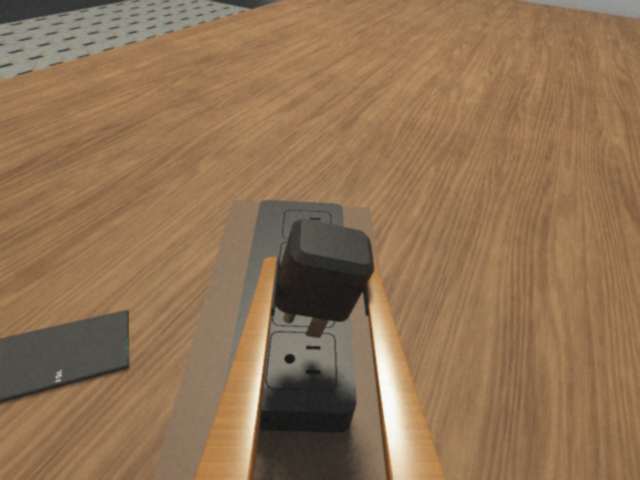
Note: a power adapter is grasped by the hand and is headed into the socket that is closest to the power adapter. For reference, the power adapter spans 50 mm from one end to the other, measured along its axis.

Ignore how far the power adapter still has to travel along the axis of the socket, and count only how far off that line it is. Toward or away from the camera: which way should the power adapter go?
Toward the camera

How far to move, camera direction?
3.4 mm toward the camera.

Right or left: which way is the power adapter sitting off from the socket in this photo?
left

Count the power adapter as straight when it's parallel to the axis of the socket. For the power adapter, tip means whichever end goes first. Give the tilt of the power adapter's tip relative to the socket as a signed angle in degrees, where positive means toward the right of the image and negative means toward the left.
-12°

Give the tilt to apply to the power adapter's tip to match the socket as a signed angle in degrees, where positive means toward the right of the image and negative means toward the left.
+12°
